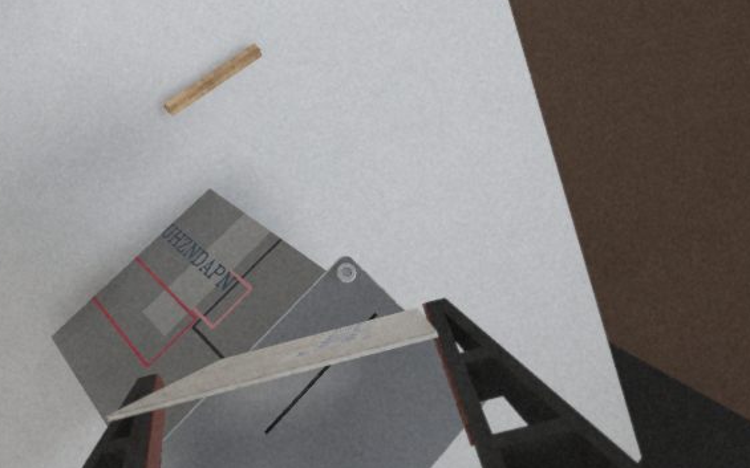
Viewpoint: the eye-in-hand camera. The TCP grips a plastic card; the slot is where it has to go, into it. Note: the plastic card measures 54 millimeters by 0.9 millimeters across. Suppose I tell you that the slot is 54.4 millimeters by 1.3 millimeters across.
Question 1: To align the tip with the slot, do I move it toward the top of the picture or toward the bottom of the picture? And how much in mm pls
5.4 mm down
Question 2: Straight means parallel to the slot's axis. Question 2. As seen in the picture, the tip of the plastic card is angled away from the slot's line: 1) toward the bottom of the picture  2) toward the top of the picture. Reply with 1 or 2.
2
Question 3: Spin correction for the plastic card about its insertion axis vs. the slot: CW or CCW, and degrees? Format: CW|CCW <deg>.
CCW 31
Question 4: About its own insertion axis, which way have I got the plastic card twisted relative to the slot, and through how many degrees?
Clockwise, through 31 degrees.
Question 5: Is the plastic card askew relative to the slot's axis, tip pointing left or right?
right
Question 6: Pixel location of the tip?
(317, 335)
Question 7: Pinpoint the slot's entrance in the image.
(322, 372)
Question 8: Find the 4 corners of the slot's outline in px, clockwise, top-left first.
(372, 314), (375, 317), (269, 432), (266, 429)
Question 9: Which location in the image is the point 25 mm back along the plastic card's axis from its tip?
(308, 343)
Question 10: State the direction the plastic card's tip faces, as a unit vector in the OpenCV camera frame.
[0.20, 0.23, 0.95]
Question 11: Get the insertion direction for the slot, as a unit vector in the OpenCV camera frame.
[0.03, 0.40, 0.92]
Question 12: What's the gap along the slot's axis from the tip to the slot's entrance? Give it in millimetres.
Unclear from nearly end-on: probably 53 to 82 mm. A side view would help.
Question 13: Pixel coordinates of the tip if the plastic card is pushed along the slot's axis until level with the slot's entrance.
(304, 355)
